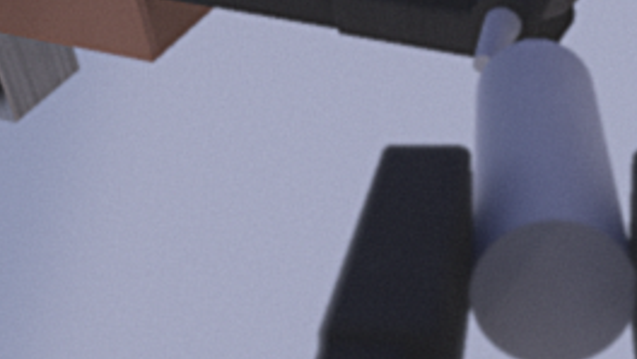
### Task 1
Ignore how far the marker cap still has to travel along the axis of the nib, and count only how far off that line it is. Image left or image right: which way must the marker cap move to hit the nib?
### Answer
Image left
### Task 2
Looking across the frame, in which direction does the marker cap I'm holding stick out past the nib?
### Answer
To the right.
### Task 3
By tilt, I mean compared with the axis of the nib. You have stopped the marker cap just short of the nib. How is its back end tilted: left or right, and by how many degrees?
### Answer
Right, 8°
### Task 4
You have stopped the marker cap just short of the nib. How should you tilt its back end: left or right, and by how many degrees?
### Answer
Left, 8°
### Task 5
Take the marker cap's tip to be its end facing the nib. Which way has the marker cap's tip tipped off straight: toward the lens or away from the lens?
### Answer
Away from the lens, by 18°.
